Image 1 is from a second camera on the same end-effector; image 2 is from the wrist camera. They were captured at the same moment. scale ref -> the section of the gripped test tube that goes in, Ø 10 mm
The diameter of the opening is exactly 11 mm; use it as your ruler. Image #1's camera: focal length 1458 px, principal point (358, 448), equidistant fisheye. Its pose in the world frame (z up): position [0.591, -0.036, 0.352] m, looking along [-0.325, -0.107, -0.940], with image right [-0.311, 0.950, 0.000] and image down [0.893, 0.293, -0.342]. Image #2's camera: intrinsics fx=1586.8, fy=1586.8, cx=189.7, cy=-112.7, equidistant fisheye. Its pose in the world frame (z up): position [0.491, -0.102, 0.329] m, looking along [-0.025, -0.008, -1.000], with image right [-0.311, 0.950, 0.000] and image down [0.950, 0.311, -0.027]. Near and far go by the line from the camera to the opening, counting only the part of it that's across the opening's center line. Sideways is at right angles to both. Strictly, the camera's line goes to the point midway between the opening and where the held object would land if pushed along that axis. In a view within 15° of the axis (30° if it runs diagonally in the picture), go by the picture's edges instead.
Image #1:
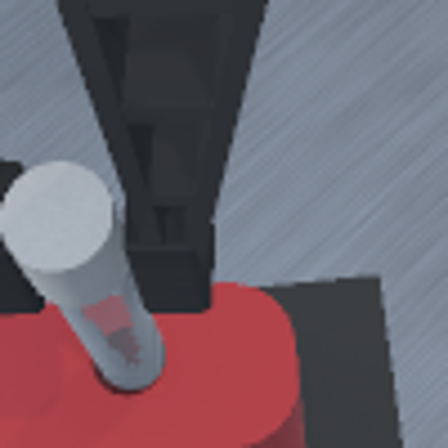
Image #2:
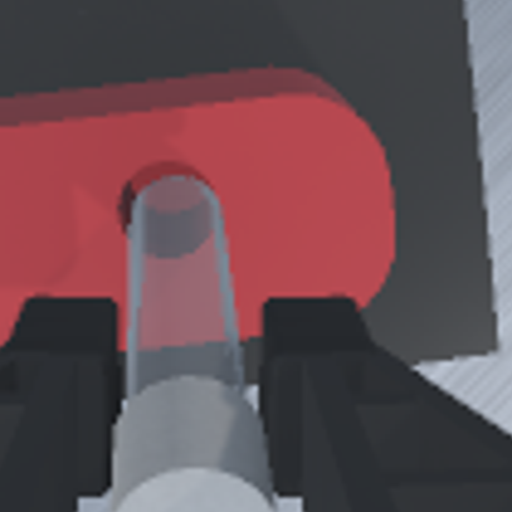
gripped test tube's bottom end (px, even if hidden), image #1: (133, 357)
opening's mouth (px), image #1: (128, 361)
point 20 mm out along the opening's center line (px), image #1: (107, 302)
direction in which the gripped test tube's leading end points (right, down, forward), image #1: [-0.03, 0.16, 0.99]
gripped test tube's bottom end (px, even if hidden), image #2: (176, 215)
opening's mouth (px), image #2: (167, 210)
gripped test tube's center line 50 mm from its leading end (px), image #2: (188, 437)
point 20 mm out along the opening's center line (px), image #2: (165, 245)
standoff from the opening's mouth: 2 mm
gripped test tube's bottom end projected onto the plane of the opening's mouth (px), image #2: (176, 212)
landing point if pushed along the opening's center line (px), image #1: (135, 362)
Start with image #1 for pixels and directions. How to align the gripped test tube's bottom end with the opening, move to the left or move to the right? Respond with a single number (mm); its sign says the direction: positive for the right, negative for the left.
-1
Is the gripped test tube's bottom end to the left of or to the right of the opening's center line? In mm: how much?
right, 1 mm
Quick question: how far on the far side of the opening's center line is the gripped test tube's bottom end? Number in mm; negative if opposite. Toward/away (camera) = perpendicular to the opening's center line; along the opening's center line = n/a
-1
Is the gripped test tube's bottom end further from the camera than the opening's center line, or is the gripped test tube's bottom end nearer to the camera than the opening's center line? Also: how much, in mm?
nearer, 1 mm
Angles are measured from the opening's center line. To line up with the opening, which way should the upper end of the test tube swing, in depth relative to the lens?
Away from the lens
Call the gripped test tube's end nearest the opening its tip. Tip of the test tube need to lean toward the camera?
Yes
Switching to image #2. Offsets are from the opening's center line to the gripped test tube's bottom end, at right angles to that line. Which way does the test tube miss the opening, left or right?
right
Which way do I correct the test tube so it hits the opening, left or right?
left
